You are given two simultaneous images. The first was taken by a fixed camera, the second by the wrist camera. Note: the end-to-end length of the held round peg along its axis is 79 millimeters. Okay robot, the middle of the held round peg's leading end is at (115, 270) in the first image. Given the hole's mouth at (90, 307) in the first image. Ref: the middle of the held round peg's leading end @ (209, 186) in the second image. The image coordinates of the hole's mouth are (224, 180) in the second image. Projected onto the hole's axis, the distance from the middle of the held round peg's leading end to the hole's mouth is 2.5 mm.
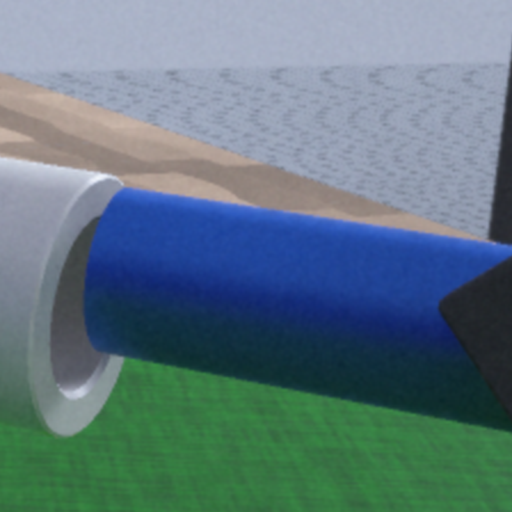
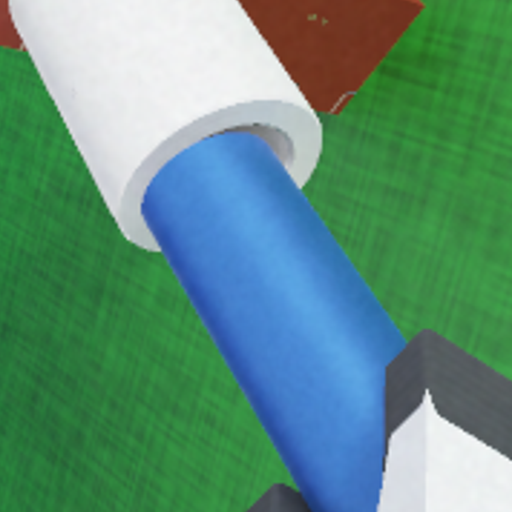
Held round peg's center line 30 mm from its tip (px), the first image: (372, 314)
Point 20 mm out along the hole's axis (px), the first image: (253, 339)
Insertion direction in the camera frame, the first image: [-0.87, -0.16, 0.47]
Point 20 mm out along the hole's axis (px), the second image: (290, 288)
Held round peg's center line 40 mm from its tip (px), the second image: (360, 423)
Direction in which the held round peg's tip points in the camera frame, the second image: [-0.53, -0.69, 0.50]
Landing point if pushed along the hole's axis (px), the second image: (201, 173)
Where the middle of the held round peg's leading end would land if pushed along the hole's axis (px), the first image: (96, 266)
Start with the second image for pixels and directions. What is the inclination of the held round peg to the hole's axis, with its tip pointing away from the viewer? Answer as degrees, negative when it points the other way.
1
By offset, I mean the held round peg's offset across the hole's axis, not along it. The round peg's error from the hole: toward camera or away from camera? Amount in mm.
Toward camera, 4.3 mm.
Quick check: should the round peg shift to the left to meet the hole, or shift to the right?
It should shift to the right.
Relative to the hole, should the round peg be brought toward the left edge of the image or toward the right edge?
It should be brought toward the right edge.
